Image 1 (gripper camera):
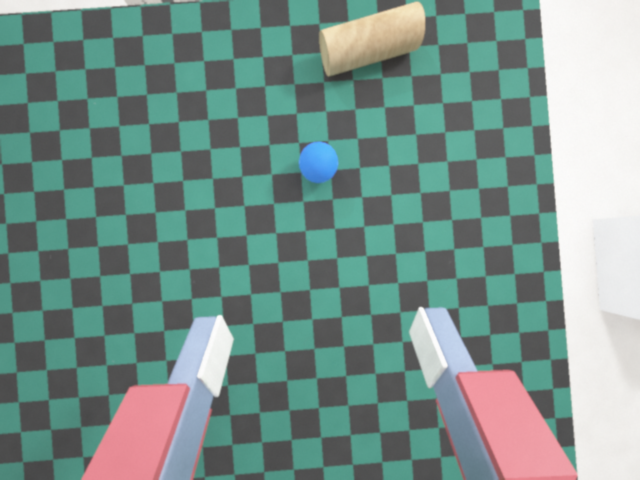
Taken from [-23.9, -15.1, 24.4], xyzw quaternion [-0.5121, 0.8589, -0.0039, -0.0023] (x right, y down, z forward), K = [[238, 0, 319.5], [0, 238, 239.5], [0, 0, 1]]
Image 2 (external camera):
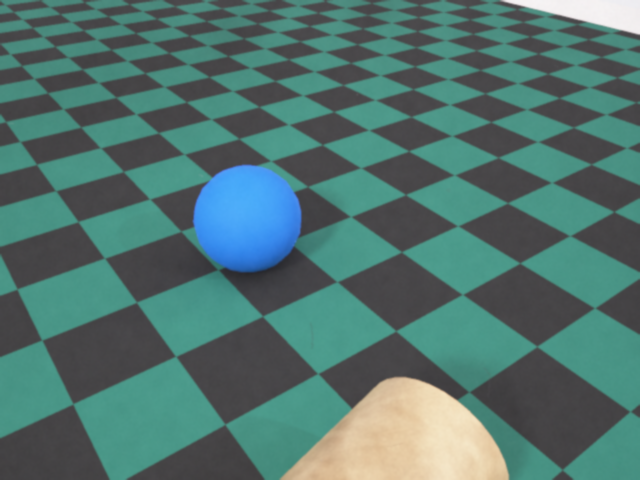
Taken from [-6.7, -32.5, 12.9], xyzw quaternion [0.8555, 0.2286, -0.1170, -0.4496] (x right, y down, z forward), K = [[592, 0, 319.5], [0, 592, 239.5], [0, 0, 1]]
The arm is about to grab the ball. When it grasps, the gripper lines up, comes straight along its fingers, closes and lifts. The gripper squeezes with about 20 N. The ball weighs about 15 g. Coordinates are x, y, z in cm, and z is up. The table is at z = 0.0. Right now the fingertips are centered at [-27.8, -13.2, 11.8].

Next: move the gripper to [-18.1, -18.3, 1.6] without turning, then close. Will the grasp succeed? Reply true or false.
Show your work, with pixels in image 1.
Open fingertips: [267, 173] and [369, 170]
Their height above the table: 1.6 cm
Way in: clear.
The fingers overlap it by 1.4 cm from their tips.
Width at the pads: 3.4 cm
Once gripped, the pads press on it about 15° from head-on.
Weight: about 15 g
Center of mass: [318, 163]
The pads can hold that.
Answer: true

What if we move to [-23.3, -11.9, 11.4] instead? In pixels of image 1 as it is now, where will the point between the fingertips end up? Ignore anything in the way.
[260, 260]

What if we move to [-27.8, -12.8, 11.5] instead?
[313, 325]

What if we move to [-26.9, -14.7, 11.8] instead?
[338, 295]

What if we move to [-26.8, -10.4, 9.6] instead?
[272, 318]
